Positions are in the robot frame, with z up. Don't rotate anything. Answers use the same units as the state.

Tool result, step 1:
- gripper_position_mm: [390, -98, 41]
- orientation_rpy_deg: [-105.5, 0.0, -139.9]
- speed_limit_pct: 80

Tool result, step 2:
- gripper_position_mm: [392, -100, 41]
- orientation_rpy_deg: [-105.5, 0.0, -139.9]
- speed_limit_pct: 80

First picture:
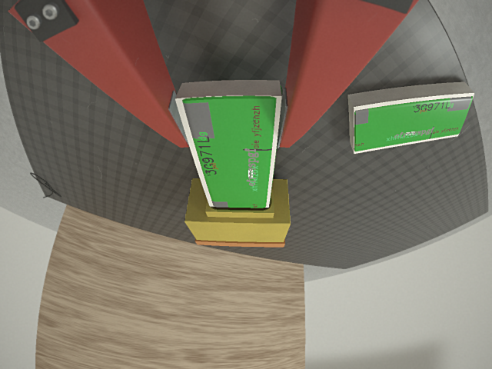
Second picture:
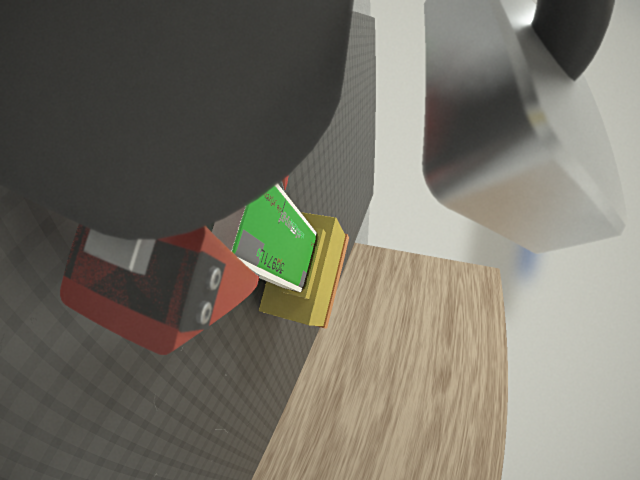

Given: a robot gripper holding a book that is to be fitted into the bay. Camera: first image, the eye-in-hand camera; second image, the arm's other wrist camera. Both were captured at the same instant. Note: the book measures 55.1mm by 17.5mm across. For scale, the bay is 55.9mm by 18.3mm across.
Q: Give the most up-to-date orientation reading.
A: [-105.5, 0.0, -139.9]
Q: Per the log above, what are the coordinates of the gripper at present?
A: [392, -100, 41]
